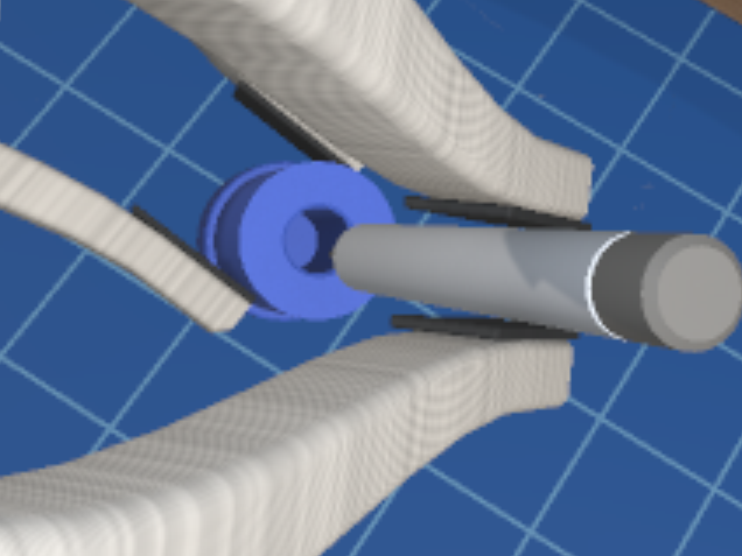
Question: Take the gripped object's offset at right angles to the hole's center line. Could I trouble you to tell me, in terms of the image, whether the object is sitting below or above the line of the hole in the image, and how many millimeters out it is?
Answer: Below, 2 mm
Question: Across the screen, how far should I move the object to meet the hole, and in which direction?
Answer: 2 mm to the left
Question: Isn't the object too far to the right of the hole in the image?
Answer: Yes
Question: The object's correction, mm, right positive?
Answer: -2 mm
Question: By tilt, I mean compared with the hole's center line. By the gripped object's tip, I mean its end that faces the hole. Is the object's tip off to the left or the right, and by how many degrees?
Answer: The left, 2°
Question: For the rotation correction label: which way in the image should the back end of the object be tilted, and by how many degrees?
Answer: Left, 2°
